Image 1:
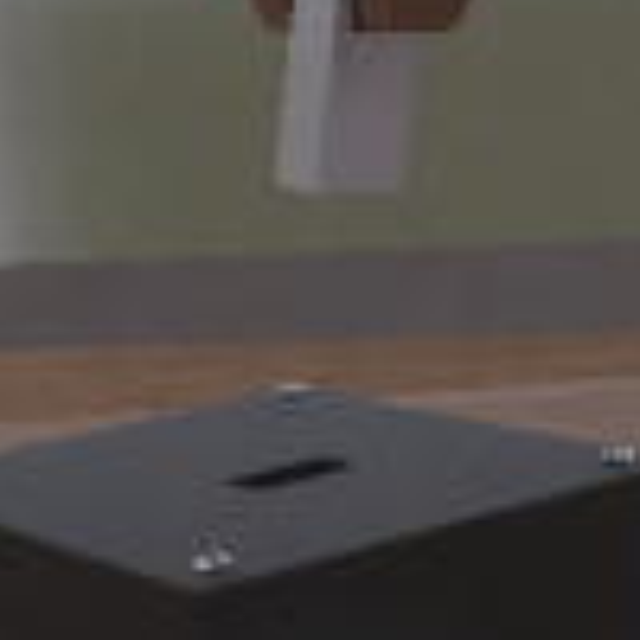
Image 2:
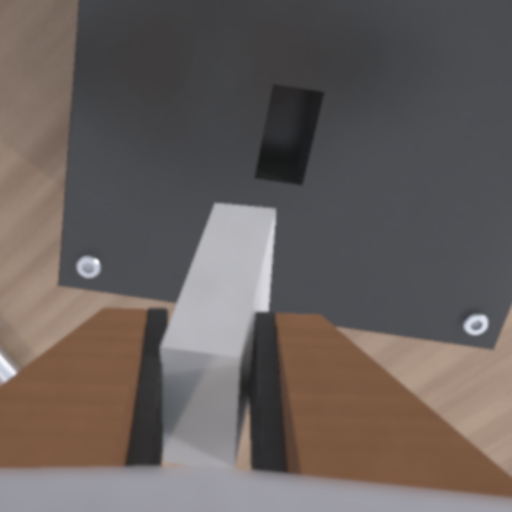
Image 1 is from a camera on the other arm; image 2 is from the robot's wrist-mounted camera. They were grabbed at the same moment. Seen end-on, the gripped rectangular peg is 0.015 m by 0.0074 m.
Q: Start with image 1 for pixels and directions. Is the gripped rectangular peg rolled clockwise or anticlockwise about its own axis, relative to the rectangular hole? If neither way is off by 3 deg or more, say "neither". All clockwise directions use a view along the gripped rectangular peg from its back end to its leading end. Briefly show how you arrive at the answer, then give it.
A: Across its leading end, its midline runs from (294, 188) to (381, 183)
Matched to the rectangular hole, that would run from (289, 186) to (386, 185)
So it's rolled about 8° anticlockwise
Answer: Anticlockwise

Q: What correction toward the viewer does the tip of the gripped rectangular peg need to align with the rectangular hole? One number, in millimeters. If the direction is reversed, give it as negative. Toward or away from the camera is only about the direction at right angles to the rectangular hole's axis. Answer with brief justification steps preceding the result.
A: Image 1: leading end at (338, 185), rectangular hole at (292, 473)
Image 2: leading end at (242, 259), rectangular hole at (288, 136)
Let g be the gap along the axis, d the offset away from image 1's camera, and s the offset to the right in image 1
s ≈ 8.8 mm
In image 1 it looks 35.3 mm out along the axis: 0.97 g + 0.23 d = 35.3
In image 2 it looks 13.2 mm out along the axis: 0.31 g + 0.82 d + 0.48 s = 13.2
Solving: g = 37.1 mm, d = -3.1 mm
Answer: -3.1

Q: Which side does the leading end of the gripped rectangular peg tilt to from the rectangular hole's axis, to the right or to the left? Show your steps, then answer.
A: Leading end at (338, 185)
10 mm back along its center line: (347, 106)
If it were straight, that would be at (332, 106)
The difference has a component of 14.7 px to the right
At about 8.04 px/mm, that's 14.7 / 8.04 = 1.8 mm
Its back end leans asin(1.8 / 10) = 10° that way, so its leading end points to the left
Answer: Left

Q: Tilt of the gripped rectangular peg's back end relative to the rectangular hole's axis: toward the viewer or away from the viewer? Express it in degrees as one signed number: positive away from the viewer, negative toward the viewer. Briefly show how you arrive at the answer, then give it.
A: If it were straight, the gripped rectangular peg would be seen about 83° from end-on
It's seen about 81° from end-on
Its back end leans 83 - 81 = 2° toward the viewer, so its leading end points away from the viewer
Answer: -2
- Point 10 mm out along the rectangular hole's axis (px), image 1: (286, 397)
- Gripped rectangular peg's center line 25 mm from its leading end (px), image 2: (206, 387)
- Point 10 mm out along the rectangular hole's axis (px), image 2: (293, 156)
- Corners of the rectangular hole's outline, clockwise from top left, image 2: (272, 83), (324, 91), (302, 185), (253, 178)
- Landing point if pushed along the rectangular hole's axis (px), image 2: (237, 161)
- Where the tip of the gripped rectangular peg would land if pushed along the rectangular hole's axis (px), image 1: (360, 473)
